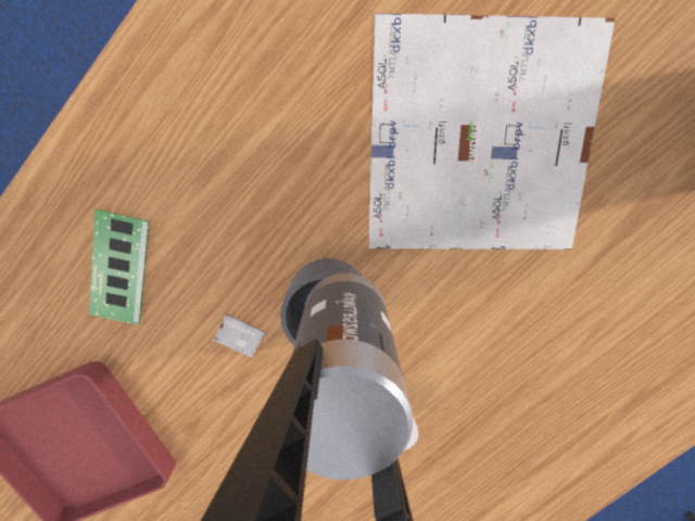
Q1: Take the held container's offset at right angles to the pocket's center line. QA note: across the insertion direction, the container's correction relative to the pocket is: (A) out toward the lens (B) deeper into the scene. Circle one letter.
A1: B
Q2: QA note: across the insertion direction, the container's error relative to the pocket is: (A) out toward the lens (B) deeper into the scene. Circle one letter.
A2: A
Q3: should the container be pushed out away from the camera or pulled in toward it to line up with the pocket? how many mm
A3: pushed out away from the camera, 7.4 mm
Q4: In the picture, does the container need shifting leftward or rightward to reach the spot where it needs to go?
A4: It needs shifting leftward.
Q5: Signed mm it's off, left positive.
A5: -12.1 mm
